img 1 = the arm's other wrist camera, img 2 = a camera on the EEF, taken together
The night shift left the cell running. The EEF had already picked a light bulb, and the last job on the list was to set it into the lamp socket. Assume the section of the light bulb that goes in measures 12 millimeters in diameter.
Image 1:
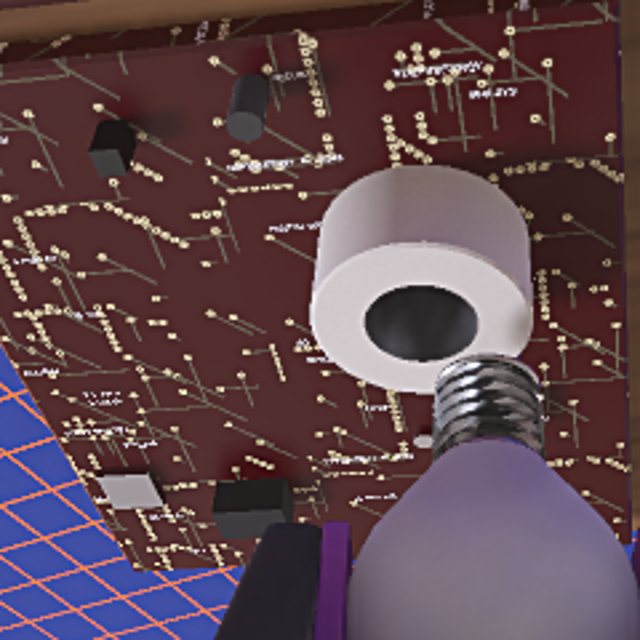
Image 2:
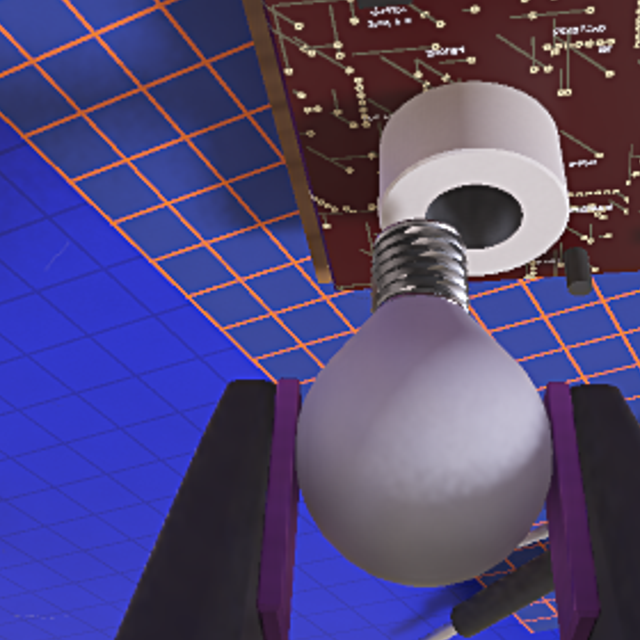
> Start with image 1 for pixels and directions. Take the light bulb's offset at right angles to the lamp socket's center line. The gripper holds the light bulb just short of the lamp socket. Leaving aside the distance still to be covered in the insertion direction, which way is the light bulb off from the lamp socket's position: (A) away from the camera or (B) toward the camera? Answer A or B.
A
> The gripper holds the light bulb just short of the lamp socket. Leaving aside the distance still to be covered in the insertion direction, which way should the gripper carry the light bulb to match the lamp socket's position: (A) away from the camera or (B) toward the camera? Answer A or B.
B
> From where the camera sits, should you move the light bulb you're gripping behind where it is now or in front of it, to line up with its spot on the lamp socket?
In front
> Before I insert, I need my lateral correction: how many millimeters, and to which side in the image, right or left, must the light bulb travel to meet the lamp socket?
7 mm, left
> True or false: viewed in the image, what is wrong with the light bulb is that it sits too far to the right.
True
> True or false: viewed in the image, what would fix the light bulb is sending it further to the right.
False
